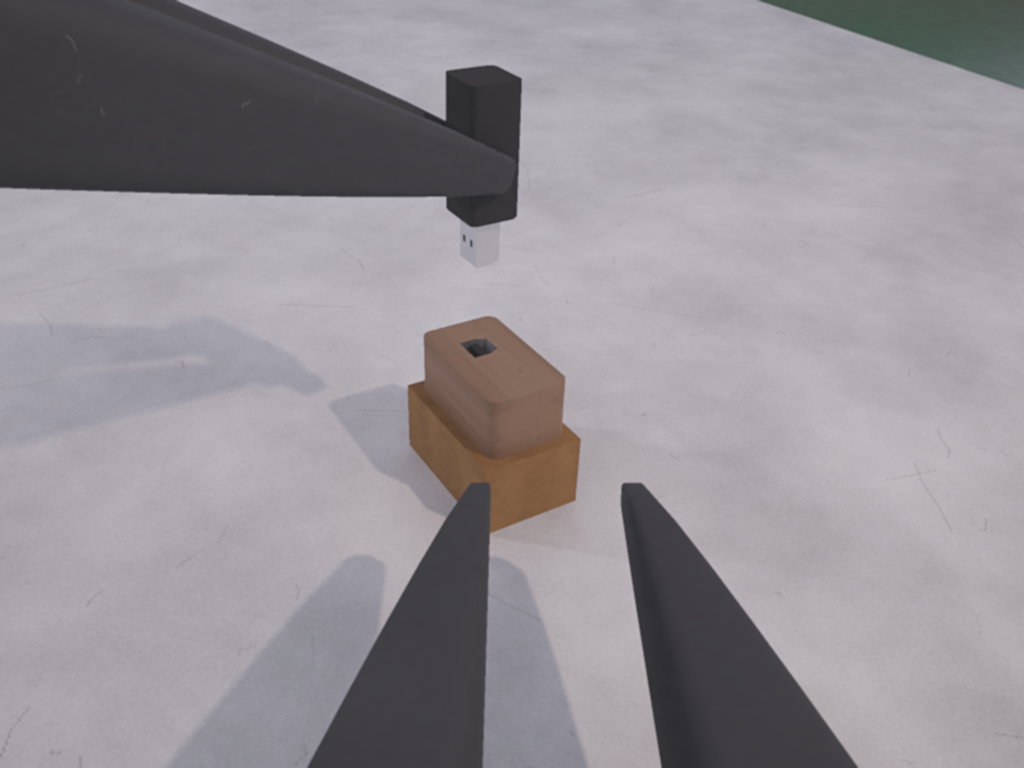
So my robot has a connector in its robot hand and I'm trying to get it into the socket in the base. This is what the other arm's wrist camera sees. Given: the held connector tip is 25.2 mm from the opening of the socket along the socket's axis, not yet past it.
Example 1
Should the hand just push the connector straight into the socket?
Yes. It's lined up and straight, so push it straight in.
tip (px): x=480, y=259
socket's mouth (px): x=479, y=347
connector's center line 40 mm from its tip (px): x=483, y=97
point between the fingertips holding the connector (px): x=490, y=163
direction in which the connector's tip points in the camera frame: [-0.03, 0.84, 0.55]
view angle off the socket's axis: 59°
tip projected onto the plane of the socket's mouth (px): x=479, y=346
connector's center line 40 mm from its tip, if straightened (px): x=483, y=97
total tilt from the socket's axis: 0°
